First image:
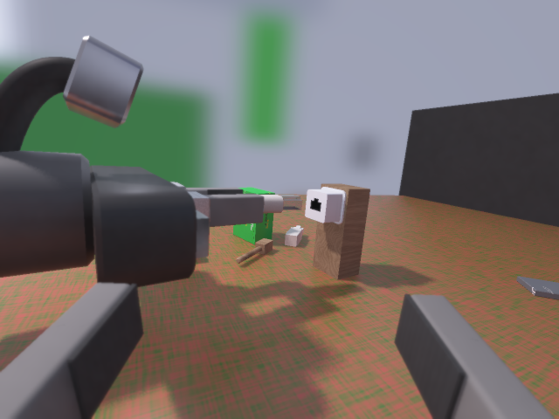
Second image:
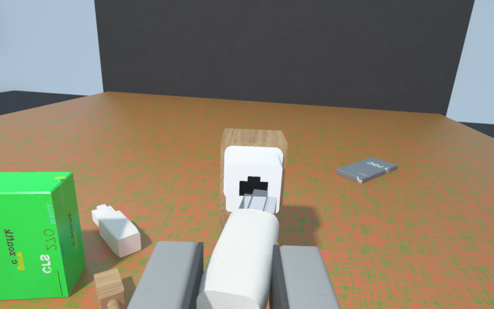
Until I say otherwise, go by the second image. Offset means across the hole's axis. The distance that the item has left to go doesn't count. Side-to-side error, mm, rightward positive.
2.3 mm

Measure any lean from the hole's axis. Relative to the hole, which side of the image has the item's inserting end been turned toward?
Right

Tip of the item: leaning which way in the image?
Right

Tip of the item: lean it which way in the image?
Left

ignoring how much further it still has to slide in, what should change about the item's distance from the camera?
make it farther
